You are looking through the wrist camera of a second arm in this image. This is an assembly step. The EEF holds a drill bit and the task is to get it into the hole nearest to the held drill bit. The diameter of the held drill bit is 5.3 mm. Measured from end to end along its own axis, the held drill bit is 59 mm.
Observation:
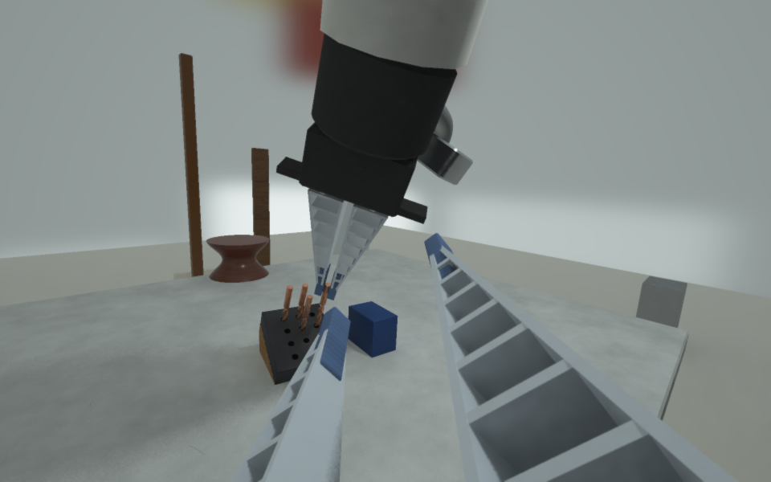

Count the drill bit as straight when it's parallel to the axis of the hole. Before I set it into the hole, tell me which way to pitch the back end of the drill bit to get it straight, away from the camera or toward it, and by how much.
Away from the camera by 3°
